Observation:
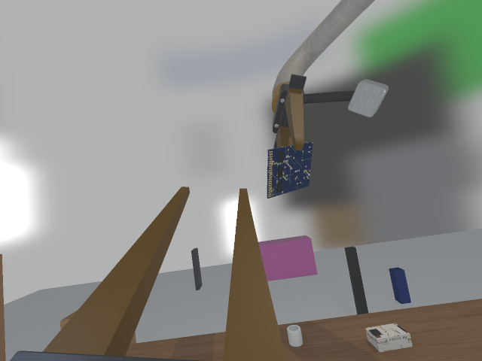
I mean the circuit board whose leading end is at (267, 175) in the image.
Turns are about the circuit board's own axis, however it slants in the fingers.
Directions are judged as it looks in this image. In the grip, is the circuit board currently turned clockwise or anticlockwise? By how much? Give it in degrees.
18° anticlockwise
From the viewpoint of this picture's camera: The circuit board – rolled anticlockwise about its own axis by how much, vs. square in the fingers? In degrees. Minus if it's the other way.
18
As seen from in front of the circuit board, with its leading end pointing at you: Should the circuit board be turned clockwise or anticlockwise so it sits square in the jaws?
clockwise
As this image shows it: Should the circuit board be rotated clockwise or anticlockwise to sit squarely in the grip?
clockwise
